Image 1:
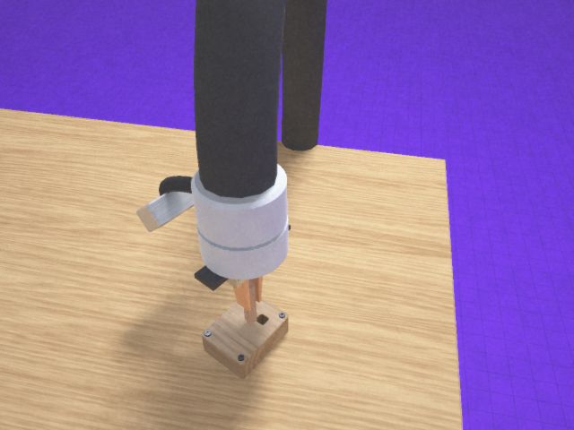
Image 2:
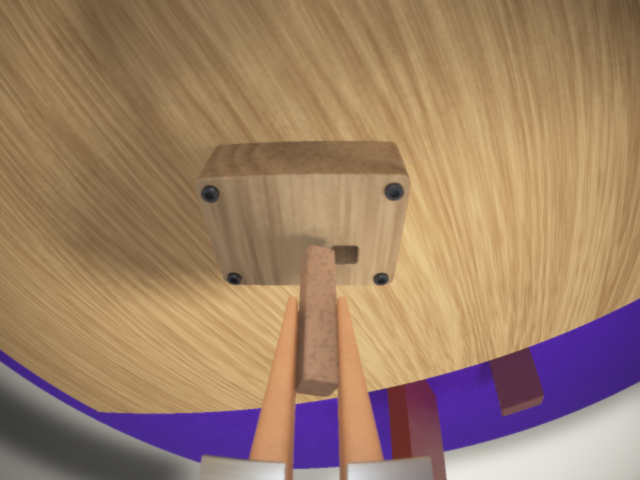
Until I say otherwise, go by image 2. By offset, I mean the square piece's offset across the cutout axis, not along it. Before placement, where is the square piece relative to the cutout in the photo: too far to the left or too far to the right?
It's too far to the left.
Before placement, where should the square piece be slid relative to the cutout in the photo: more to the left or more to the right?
It should be slid more to the right.
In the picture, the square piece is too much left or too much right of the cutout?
Too much left
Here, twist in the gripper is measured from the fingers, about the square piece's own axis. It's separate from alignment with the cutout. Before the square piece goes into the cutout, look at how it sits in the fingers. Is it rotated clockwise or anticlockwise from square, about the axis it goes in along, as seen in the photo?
It's rotated clockwise from square.
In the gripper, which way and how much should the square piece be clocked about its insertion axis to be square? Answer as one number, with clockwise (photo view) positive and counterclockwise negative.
-18°
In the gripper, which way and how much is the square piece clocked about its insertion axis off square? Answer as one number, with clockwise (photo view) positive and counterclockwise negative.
18°
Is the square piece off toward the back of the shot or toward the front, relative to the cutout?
Toward the front
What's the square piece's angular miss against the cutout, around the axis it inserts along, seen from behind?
20 degrees clockwise
